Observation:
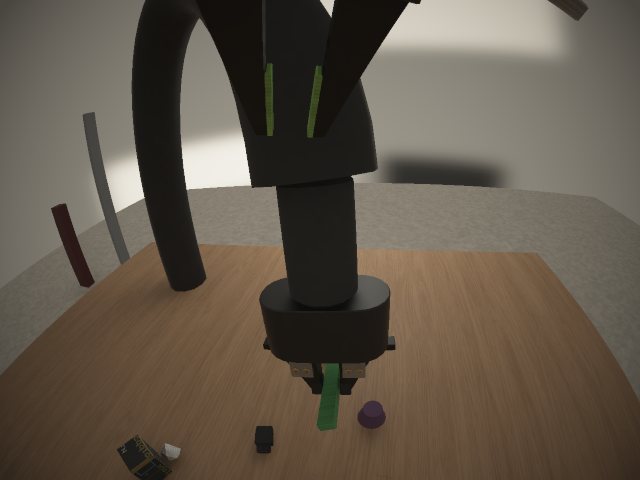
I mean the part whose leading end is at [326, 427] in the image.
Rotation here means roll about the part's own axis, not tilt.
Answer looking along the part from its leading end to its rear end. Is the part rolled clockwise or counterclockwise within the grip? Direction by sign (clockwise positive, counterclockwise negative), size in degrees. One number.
-17
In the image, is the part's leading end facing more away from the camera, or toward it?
toward
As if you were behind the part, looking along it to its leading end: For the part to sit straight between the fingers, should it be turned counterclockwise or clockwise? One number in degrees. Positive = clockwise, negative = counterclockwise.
-17
